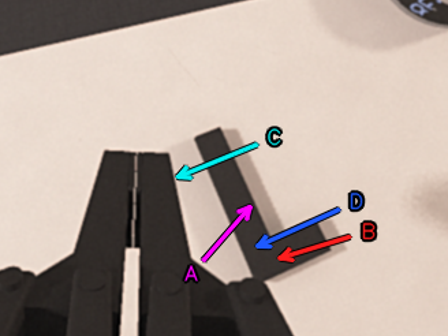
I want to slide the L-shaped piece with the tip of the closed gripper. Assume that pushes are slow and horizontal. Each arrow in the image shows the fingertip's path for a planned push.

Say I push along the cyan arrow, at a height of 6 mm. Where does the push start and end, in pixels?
From (256, 144) to (178, 176)

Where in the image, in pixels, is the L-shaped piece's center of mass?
(251, 210)

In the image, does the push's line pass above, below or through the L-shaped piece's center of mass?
Above it

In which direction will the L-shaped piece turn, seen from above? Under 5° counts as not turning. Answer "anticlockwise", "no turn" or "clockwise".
anticlockwise
